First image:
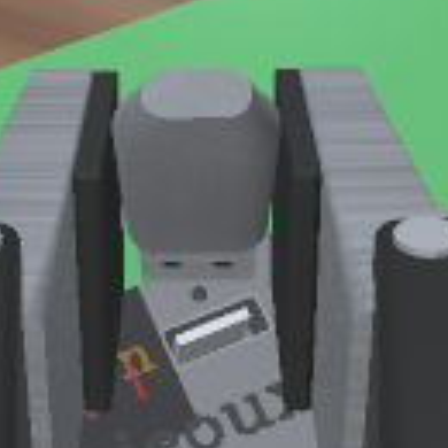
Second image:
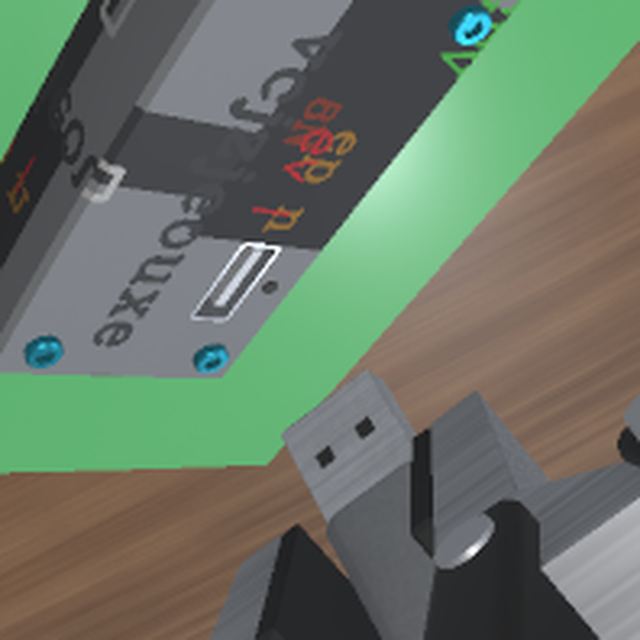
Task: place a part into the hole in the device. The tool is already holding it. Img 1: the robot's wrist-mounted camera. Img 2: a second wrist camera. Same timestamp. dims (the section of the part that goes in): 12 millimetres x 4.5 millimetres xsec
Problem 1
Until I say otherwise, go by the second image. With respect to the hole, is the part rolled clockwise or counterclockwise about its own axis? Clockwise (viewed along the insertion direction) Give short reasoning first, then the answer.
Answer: Across its leading end, its midline runs from (289, 438) to (374, 373)
Matched to the hole, that would run from (303, 440) to (361, 369)
So it's rolled about 24° clockwise
Final answer: Clockwise

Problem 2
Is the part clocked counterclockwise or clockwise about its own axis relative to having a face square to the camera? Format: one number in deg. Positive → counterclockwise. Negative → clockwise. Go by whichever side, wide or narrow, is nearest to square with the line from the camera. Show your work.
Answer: Across its leading end, its midline runs from (289, 438) to (374, 373)
Square to the camera, that would run from (282, 433) to (379, 378)
So it's rolled about 17° counterclockwise
Final answer: 17

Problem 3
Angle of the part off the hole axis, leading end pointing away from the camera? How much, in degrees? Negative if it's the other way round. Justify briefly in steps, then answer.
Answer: If it were straight, the part would be seen about 63° from end-on
It's seen about 62° from end-on
Its tail end leans 63 - 62 = 1° toward the camera, so its leading end points away from the camera
Final answer: 1

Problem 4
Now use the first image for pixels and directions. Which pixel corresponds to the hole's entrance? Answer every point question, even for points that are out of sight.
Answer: (216, 330)

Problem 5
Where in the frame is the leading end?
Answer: (197, 262)

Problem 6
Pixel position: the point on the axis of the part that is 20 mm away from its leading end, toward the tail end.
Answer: (197, 192)

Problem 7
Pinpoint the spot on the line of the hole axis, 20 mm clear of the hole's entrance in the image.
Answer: (226, 276)

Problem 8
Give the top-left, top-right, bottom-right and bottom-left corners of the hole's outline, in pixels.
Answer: (162, 332), (253, 295), (269, 328), (177, 366)

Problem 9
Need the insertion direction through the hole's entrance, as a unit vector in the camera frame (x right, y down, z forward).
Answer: [0.00, 0.59, 0.81]

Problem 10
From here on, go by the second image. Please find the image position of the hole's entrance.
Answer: (234, 283)

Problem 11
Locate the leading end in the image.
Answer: (331, 406)

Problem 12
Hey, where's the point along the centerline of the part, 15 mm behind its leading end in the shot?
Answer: (395, 519)

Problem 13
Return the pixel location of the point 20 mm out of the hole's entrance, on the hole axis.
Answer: (303, 423)

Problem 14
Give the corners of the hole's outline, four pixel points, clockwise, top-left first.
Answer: (245, 245), (278, 248), (225, 318), (192, 316)

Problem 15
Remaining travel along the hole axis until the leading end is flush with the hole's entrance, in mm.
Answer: 19.3 mm

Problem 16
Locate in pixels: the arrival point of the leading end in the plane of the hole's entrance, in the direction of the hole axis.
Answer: (263, 273)

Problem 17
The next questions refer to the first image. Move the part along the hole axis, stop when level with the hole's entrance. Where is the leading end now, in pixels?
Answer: (191, 316)

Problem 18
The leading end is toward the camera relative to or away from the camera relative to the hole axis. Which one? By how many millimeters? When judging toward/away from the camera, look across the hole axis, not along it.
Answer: 1.4 mm away

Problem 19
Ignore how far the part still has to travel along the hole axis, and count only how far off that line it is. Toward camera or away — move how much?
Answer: 1.4 mm toward the camera.

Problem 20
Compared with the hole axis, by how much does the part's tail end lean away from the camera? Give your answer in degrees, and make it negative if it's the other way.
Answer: -1

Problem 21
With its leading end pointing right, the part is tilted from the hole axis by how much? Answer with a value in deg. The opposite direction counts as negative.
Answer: 2

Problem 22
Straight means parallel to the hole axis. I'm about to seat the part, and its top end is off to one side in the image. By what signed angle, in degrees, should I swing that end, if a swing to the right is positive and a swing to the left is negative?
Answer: 2°
